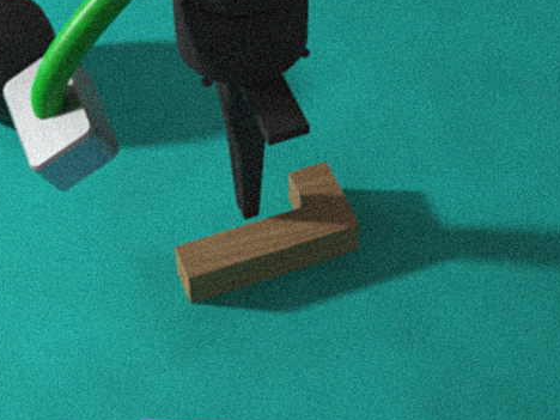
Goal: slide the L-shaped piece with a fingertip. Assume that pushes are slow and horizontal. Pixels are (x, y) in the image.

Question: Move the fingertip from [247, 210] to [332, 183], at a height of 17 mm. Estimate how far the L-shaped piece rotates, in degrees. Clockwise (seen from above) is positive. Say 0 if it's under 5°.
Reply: 12

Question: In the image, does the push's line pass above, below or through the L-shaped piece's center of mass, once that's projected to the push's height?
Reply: Above it

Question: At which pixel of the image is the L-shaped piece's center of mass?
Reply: [277, 237]
